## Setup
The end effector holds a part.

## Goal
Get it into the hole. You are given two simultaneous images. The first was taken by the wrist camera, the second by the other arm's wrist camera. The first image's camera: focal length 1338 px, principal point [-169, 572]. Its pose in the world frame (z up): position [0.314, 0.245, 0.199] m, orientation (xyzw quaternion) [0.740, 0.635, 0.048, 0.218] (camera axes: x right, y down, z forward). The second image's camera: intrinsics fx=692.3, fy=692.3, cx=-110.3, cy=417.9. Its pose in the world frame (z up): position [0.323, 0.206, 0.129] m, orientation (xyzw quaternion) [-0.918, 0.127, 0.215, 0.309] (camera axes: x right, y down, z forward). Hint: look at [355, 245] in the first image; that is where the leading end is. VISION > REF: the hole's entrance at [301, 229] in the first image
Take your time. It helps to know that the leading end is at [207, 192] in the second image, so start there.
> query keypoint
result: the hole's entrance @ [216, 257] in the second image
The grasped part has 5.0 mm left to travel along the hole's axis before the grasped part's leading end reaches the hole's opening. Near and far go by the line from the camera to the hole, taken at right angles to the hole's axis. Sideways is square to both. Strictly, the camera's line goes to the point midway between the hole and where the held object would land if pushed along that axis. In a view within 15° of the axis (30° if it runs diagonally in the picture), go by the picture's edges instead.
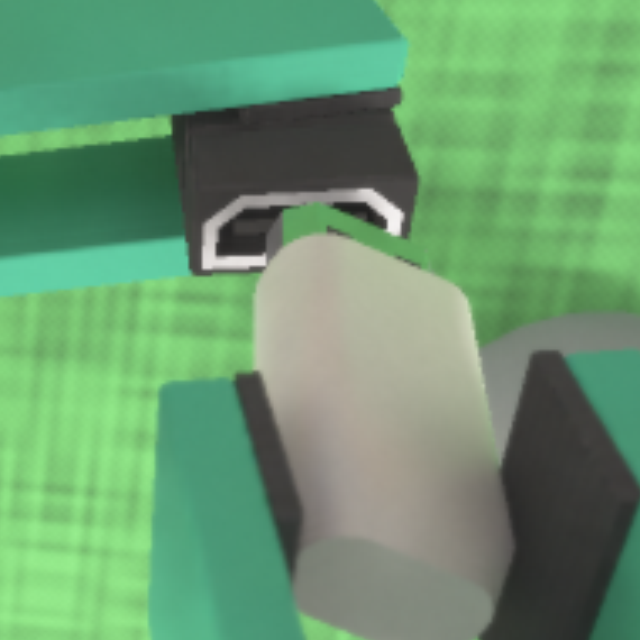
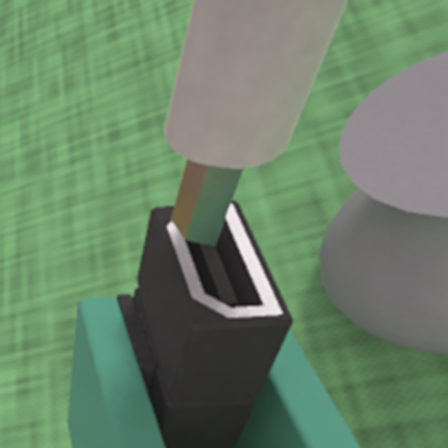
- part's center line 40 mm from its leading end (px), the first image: [382, 568]
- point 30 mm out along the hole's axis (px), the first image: [354, 441]
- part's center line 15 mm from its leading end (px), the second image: [256, 38]
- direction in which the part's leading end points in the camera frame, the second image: [0.13, 0.52, 0.84]
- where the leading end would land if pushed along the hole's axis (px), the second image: [195, 235]
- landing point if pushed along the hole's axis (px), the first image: [346, 214]
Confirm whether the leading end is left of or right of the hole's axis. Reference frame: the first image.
right
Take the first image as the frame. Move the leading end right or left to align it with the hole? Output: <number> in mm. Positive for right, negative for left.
-3.8
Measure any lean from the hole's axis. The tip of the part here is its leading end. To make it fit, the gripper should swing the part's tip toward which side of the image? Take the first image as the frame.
Left
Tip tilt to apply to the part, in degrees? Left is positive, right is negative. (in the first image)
+5.7°
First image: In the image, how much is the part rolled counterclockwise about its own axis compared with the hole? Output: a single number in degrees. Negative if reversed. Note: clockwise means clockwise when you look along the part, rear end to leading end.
-25.2
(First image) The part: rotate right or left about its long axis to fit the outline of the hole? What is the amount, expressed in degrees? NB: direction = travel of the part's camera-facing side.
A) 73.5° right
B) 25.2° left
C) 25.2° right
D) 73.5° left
B
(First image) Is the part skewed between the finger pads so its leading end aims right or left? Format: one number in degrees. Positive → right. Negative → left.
10.1
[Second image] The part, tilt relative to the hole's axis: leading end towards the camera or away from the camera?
away
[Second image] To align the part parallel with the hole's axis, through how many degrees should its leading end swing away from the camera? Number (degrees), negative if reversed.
-5.9
